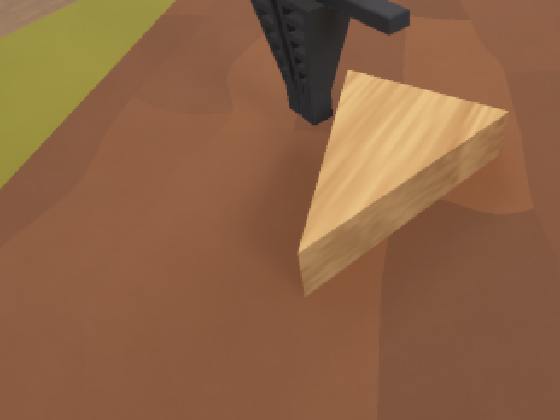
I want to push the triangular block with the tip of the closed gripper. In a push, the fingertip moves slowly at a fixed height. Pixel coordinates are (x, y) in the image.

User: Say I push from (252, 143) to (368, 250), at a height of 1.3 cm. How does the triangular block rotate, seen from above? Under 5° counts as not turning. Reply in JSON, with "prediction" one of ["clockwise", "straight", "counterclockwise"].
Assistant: {"prediction": "counterclockwise"}
